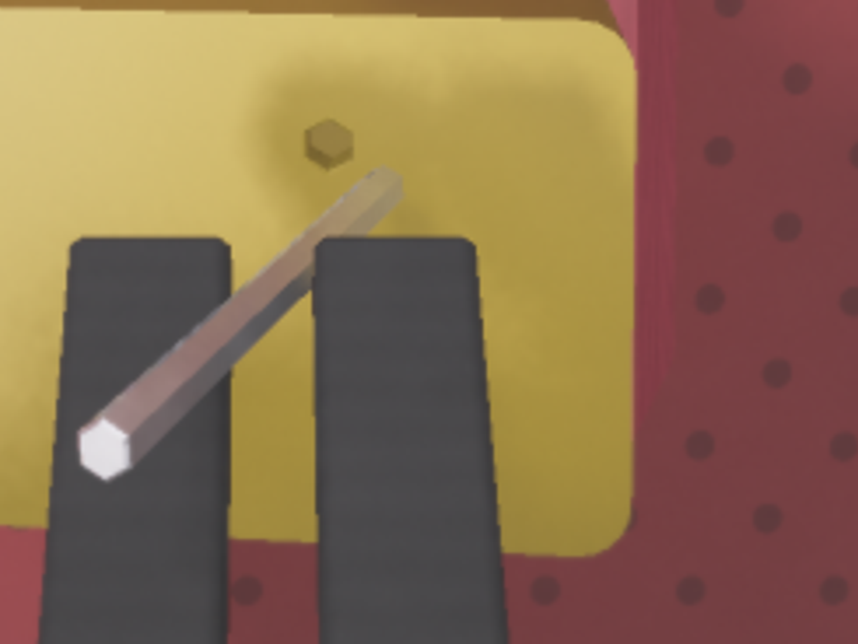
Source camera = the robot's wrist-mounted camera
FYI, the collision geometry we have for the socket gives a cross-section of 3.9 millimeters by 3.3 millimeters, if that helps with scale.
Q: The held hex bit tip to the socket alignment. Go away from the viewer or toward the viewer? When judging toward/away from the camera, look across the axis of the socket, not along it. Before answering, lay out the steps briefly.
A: Tip at [385, 185], socket at [328, 146]
Gap along the axis ≈ 3.1 mm
Pushed straight in, it lands at [387, 173]
Its miss has a component of 13.3 px away from the viewer
Scale that way ≈ 13.12 px/mm
Offset = 13.3 / 13.12 = 1.0 mm
So: Toward
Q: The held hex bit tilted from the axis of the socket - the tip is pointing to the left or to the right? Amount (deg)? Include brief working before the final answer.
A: Tip at [385, 185]
30 mm back along its center line: [227, 334]
If it were straight, that would be at [364, 346]
The difference has a component of 137.2 px to the left
At about 17.75 px/mm, that's 137.2 / 17.75 = 7.7 mm
Its rear end leans asin(7.7 / 30) = 15° that way, so its tip points to the right
So: 15° right
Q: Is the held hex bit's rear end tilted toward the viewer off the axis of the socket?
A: No
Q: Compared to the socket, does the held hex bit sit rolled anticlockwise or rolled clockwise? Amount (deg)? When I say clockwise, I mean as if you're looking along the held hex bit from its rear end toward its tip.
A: 5° anticlockwise
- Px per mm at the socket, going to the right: 13.4
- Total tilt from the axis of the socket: 15°
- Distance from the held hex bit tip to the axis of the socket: 4.8 mm
